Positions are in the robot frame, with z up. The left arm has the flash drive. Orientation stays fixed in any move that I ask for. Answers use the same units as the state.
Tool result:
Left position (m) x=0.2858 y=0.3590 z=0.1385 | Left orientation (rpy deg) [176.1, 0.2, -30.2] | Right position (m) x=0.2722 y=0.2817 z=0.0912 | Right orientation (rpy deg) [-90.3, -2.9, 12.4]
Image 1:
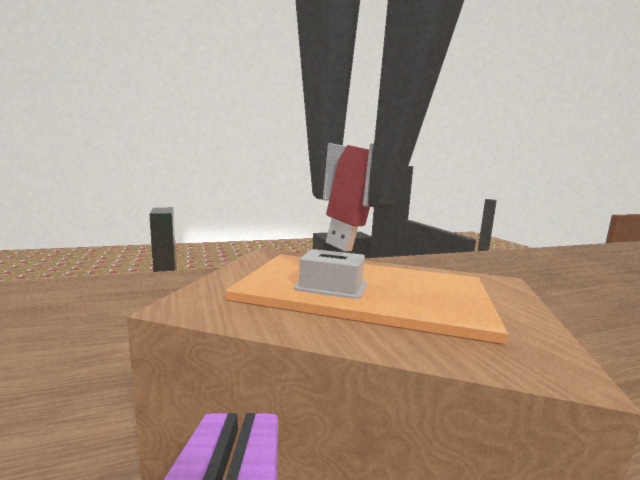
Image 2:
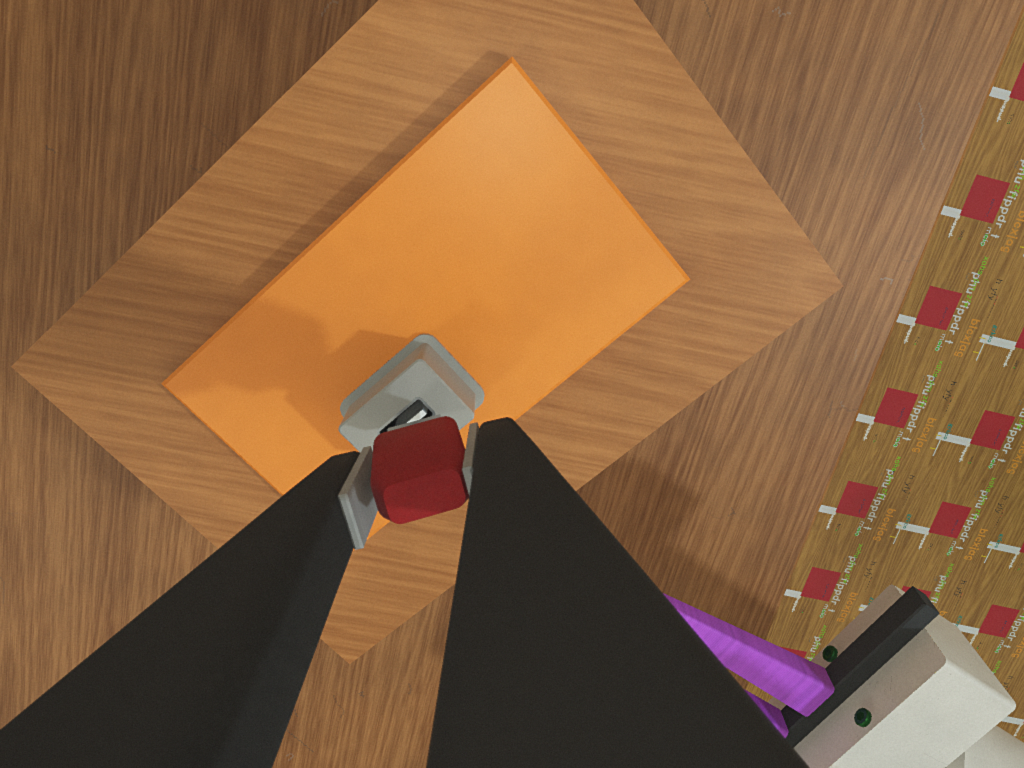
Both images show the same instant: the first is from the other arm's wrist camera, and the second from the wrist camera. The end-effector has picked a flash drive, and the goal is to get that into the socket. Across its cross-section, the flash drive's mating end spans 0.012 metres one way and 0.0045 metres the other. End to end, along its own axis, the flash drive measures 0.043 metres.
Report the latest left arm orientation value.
[176.1, 0.2, -30.2]
